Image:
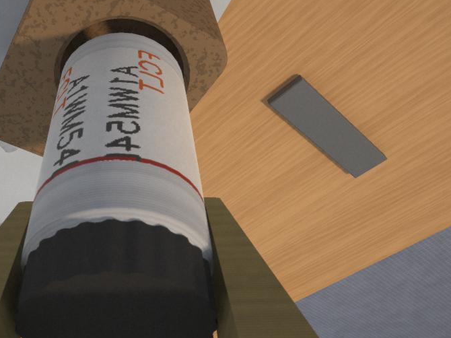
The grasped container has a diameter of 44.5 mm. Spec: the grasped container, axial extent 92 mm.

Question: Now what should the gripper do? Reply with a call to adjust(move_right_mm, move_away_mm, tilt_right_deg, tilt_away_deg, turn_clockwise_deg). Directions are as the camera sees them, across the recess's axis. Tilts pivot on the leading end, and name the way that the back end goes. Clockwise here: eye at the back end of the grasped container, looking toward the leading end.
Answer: adjust(-0.2, -0.6, 0, 0, 0)
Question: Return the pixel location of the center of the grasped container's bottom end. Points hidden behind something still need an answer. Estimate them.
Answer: (122, 86)
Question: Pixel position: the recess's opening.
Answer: (122, 79)
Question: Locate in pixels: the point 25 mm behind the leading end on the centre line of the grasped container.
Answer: (121, 128)
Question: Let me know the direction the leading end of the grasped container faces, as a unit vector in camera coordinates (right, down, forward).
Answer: [-0.01, -0.65, 0.76]
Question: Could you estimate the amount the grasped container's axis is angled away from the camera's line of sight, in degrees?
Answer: 33
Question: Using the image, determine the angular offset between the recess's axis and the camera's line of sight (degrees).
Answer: 32
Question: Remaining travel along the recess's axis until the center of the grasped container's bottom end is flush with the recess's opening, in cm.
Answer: 0.35 cm
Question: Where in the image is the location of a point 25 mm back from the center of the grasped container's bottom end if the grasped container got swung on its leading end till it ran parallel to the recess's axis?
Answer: (121, 128)
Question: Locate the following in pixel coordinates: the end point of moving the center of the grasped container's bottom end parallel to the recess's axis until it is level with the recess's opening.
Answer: (122, 80)
